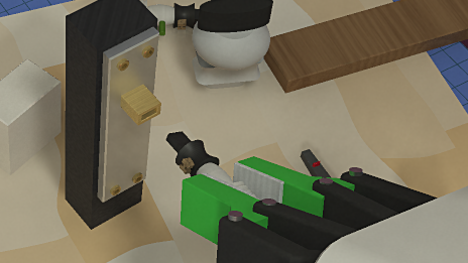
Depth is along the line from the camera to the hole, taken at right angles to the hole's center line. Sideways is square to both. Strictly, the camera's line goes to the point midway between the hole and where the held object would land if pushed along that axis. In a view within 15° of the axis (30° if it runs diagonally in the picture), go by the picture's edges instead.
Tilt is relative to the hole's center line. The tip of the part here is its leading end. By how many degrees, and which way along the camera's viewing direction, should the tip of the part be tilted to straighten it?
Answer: 3.1° toward the camera

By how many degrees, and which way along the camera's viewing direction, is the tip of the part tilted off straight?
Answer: 3.1° away from the camera

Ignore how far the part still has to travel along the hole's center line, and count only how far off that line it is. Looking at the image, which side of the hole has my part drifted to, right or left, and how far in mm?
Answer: Right, 1.2 mm

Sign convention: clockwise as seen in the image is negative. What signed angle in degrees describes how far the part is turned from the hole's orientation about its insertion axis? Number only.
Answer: -22.9

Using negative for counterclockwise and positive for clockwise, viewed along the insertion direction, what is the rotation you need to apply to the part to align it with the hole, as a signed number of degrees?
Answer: -22.9°

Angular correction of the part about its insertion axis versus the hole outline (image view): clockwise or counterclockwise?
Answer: counterclockwise

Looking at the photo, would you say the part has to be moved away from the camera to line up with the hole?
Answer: Yes

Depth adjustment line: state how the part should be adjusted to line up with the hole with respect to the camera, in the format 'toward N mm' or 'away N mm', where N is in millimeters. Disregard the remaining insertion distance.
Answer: away 1.9 mm

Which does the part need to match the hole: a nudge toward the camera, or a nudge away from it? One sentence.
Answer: It needs a nudge away from the camera.
